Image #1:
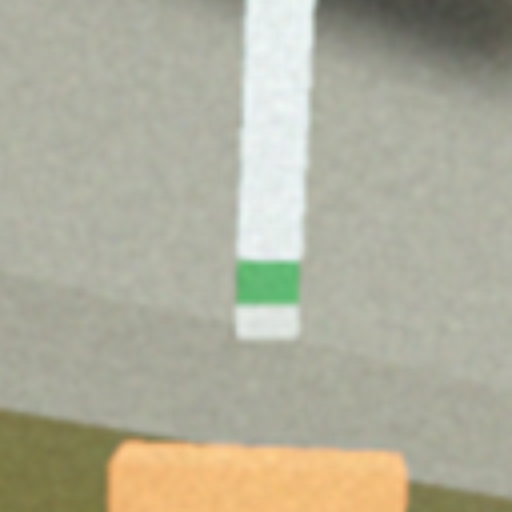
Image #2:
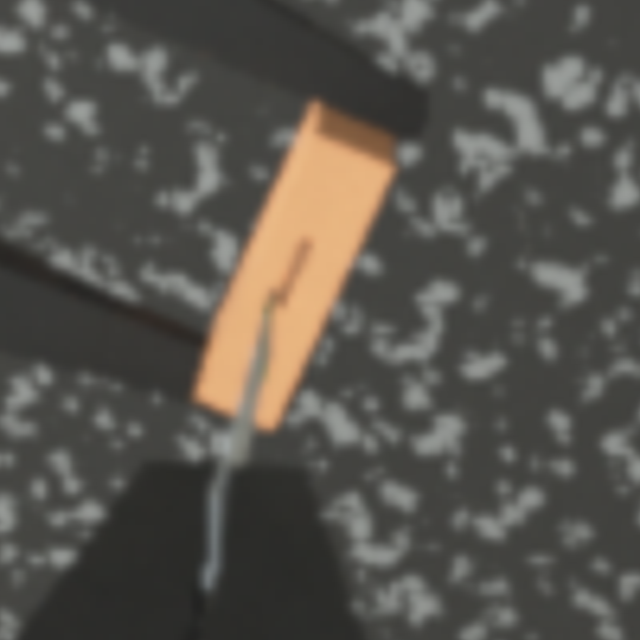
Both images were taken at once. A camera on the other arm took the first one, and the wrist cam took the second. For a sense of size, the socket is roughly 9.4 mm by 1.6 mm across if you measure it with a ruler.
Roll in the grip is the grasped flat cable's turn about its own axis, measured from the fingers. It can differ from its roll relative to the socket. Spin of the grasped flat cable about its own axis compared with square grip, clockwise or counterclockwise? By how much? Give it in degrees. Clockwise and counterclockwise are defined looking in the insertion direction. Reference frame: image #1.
0.0°
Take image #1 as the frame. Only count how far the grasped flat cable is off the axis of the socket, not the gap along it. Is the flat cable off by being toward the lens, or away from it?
Toward the lens, 1.7 mm.
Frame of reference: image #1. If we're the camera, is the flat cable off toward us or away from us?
toward us
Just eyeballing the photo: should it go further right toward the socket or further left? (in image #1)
It should go further left.
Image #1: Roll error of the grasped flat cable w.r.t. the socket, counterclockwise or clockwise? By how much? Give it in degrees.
counterclockwise, 20.8°
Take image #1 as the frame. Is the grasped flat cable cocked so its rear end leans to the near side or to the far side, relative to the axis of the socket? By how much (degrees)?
near side, 1.5°
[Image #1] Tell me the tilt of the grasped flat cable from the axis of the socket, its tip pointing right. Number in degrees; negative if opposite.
-0.6
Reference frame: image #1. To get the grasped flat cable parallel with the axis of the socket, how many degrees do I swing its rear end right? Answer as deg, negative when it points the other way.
-0.6
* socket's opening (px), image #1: (248, 457)
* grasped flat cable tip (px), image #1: (266, 336)
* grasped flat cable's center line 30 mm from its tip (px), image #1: (276, 96)
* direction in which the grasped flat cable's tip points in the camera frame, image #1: [-0.05, 0.97, 0.22]
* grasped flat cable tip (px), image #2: (270, 322)
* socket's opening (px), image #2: (295, 272)
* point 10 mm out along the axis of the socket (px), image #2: (292, 296)
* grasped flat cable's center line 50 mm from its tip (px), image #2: (224, 497)
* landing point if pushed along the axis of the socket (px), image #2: (277, 281)
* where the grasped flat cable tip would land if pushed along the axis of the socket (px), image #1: (262, 461)
